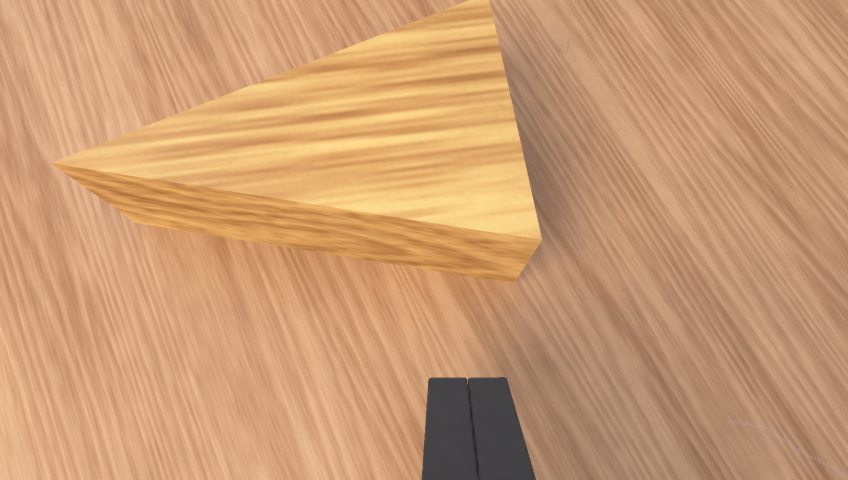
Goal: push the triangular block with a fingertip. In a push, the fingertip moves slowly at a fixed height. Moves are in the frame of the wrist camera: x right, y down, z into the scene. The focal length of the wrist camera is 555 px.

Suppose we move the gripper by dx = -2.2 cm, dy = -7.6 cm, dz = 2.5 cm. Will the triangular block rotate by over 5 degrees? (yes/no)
yes
